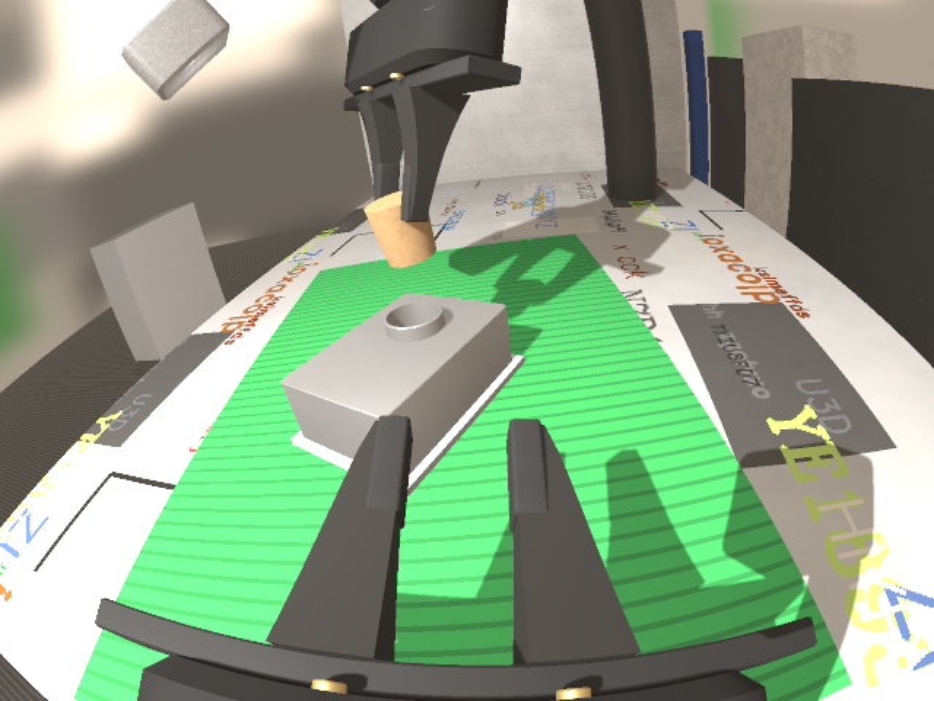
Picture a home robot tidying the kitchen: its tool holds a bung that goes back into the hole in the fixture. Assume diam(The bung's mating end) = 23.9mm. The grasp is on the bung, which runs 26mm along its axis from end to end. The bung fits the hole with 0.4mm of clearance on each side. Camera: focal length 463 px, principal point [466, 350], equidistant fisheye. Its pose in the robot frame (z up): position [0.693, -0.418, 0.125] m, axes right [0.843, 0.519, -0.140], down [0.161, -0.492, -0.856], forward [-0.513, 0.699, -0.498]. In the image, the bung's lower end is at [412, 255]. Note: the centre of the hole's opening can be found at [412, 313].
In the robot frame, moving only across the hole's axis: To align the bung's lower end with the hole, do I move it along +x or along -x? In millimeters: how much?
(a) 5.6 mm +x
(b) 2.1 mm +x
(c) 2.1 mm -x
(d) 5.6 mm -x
c
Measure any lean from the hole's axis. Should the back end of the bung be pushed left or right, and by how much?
Right, 8°
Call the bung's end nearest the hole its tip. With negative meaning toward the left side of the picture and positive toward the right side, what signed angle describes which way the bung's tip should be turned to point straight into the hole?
-8°
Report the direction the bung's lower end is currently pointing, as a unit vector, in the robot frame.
[0.07, 0.12, -0.99]
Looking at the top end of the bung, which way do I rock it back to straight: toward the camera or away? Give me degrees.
Away from the camera, 3°
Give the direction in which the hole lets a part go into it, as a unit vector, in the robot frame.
[0.00, 0.00, -1.00]
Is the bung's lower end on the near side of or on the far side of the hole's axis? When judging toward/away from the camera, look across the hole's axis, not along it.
Far side
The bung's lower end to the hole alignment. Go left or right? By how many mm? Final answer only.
Left, 5.1 mm
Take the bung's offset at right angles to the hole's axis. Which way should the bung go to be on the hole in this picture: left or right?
left
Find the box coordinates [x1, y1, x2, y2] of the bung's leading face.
[389, 244, 436, 267]
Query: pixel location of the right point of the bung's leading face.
[436, 248]
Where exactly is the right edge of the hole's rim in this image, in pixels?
[439, 308]
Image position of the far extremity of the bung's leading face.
[410, 248]
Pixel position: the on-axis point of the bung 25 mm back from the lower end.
[394, 202]
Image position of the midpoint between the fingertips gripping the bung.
[398, 215]
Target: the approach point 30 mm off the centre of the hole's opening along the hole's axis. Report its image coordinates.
[399, 250]
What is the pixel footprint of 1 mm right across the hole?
2.2
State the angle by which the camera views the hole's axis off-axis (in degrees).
66 deg
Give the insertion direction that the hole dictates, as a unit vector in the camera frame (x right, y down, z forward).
[0.14, 0.86, 0.50]
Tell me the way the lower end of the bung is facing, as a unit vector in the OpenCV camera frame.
[0.26, 0.80, 0.54]
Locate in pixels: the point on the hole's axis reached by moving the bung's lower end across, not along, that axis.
[401, 260]
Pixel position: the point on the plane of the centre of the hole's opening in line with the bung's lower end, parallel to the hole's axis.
[423, 309]
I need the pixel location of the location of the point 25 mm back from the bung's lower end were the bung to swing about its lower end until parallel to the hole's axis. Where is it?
[402, 199]
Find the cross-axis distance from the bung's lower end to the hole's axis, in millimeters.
5.6 mm
